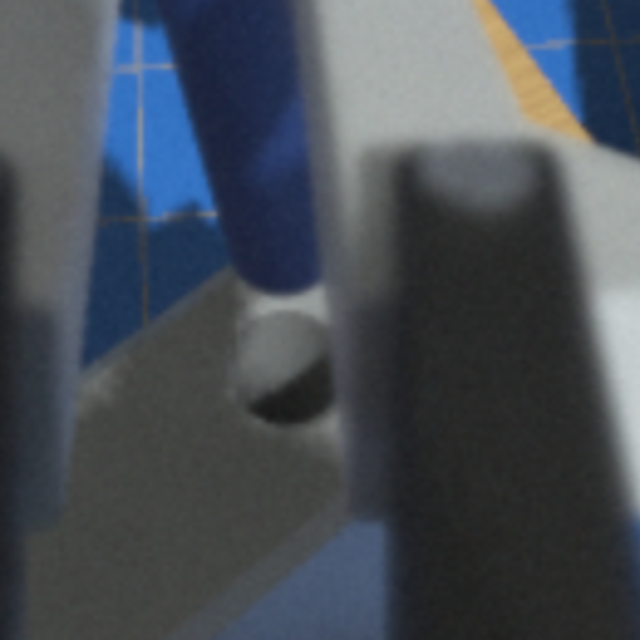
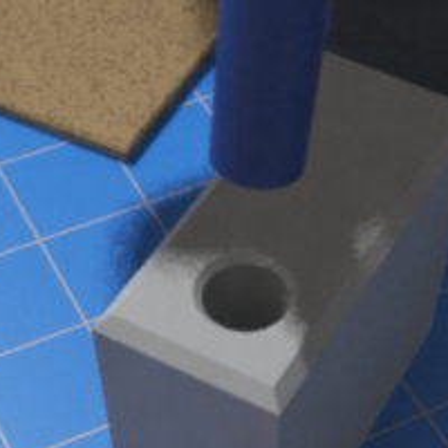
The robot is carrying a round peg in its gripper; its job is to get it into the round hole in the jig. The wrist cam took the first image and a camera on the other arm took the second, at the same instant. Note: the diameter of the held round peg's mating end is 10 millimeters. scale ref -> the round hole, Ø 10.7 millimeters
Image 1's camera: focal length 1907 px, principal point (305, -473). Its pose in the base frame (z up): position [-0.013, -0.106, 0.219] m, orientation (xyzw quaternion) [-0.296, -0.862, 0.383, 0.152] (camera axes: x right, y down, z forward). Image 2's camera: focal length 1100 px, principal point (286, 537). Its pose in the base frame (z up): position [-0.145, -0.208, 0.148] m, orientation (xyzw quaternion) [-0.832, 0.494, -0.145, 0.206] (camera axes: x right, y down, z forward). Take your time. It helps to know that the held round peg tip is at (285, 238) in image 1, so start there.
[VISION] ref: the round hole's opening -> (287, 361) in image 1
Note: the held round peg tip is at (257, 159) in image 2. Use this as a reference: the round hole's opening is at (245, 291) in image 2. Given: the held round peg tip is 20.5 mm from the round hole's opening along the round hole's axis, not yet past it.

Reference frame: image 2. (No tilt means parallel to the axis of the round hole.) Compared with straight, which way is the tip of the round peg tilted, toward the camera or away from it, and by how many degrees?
Toward the camera, 7°
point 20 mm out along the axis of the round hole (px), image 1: (293, 251)
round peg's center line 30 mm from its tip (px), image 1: (244, 61)
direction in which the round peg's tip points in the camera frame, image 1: [0.09, 0.69, 0.71]
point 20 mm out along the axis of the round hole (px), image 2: (247, 159)
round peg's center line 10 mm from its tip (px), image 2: (267, 68)
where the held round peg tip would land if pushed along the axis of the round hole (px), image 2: (254, 295)
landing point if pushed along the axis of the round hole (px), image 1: (279, 351)

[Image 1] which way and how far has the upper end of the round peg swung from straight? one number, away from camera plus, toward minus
-5°

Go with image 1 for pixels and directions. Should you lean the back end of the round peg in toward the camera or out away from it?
away

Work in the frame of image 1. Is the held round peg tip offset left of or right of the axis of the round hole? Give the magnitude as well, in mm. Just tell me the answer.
left, 0.8 mm

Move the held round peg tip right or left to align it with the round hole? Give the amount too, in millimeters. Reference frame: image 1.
right, 0.8 mm
